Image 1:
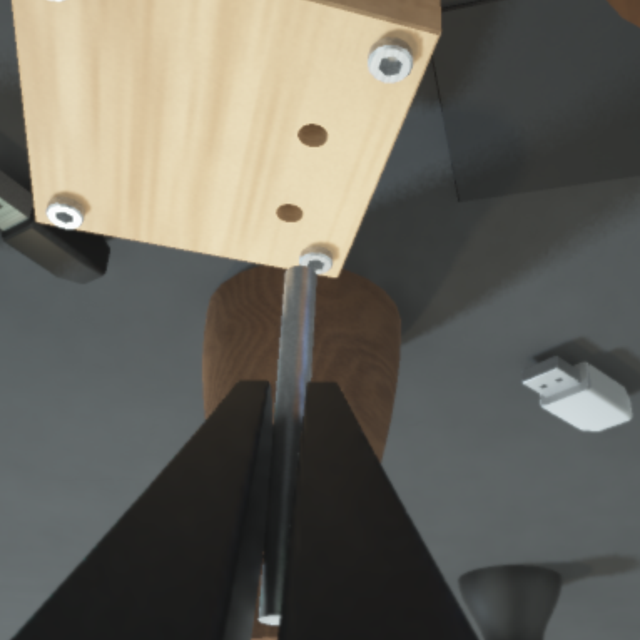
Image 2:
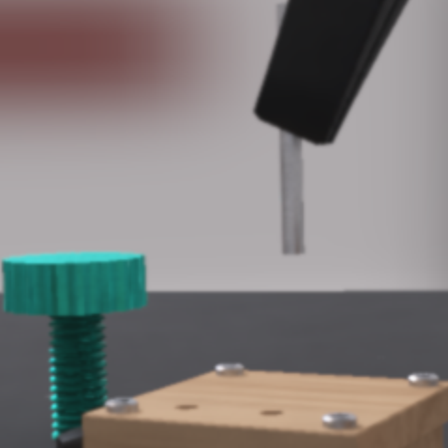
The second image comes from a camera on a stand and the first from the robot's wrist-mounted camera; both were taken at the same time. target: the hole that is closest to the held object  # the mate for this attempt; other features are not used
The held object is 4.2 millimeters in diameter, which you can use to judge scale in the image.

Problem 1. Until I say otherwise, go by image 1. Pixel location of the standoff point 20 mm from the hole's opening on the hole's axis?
(306, 237)

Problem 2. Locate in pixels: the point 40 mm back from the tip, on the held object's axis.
(281, 568)

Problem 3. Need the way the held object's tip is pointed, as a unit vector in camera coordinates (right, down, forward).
[0.02, -0.89, 0.46]

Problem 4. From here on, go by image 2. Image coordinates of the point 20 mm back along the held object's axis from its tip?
(290, 146)

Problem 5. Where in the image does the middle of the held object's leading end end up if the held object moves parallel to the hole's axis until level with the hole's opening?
(296, 413)

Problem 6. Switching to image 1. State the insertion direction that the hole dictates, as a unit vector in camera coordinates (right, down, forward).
[0.02, -0.89, 0.46]

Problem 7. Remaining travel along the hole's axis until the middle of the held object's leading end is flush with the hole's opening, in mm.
30 mm

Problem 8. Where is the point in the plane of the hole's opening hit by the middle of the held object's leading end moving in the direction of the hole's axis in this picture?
(311, 111)

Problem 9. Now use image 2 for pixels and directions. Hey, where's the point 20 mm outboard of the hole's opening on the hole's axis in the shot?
(269, 308)

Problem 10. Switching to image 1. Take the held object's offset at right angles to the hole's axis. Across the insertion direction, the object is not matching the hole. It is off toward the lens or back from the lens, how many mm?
Toward the lens, 5 mm.

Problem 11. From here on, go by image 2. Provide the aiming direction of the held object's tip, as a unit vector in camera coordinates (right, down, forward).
[0.02, 0.99, 0.12]

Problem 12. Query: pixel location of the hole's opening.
(271, 412)

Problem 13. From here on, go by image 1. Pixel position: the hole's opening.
(313, 135)

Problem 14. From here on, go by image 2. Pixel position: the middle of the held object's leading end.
(293, 253)

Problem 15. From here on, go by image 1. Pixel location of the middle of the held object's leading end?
(301, 275)

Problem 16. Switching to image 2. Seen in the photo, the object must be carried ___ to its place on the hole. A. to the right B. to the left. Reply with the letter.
B
